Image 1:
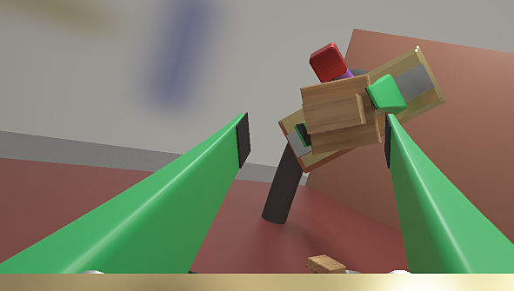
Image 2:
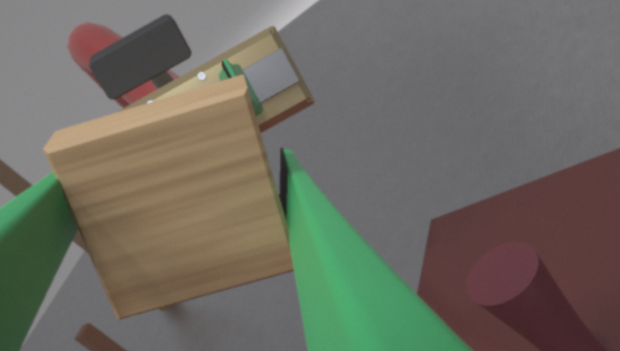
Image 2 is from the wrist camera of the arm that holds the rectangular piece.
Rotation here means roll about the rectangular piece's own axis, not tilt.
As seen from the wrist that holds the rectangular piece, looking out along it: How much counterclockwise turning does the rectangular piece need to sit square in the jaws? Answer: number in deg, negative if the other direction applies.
-16
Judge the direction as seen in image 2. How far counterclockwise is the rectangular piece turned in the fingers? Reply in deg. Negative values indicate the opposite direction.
16
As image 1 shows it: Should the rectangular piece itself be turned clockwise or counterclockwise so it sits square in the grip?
Counterclockwise
